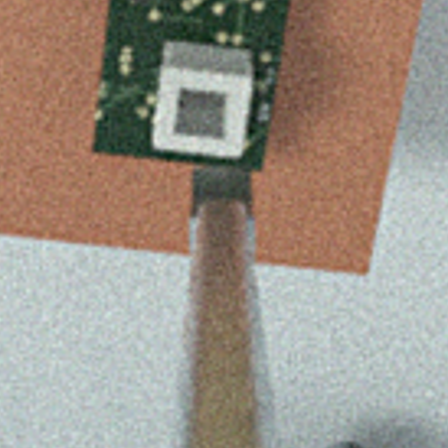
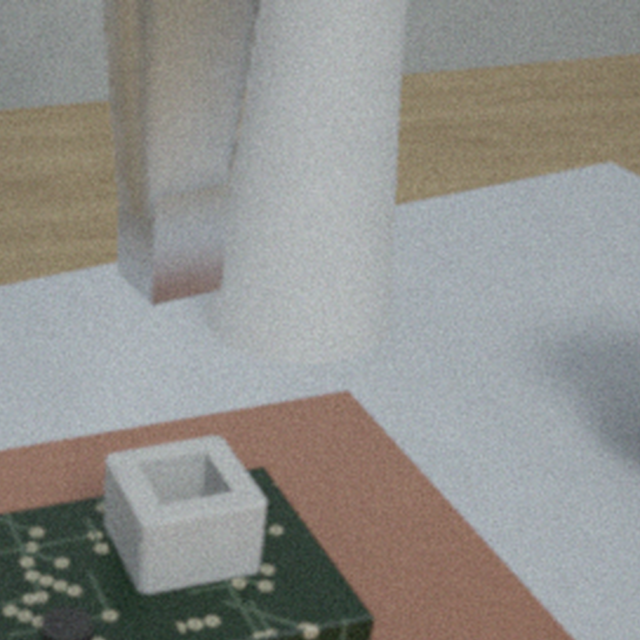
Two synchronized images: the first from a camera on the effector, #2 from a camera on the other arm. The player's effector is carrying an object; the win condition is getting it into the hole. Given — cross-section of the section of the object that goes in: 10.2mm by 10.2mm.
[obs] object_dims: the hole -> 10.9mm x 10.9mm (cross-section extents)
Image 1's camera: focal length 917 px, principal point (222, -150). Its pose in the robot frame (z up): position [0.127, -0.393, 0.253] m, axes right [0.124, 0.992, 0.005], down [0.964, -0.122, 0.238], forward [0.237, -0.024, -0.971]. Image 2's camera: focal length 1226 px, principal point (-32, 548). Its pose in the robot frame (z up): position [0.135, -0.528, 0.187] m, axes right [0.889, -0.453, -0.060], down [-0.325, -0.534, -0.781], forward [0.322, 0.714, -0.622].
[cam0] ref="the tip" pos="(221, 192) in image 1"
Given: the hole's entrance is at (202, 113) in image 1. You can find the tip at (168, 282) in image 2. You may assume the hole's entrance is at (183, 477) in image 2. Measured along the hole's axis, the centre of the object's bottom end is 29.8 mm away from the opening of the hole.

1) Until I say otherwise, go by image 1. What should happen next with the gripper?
Twist the object 8° clockwise, as seen from its tail end. Shift the object 4 mm left and 2 mm away from the camera. Then guide it straight in.
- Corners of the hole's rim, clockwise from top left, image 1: (179, 87), (231, 93), (224, 140), (172, 134)
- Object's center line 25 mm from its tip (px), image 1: (222, 292)
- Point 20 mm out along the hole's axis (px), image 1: (200, 169)
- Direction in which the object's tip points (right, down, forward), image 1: [-0.01, -0.24, 0.97]
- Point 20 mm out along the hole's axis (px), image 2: (191, 357)
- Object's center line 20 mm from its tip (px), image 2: (175, 134)
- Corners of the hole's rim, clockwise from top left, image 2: (136, 463), (205, 451), (233, 491), (160, 505)
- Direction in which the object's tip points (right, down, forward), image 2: [0.06, 0.78, 0.62]
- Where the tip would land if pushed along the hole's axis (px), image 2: (160, 466)
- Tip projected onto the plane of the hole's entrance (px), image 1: (221, 106)
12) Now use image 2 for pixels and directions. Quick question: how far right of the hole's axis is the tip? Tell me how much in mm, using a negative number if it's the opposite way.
-4
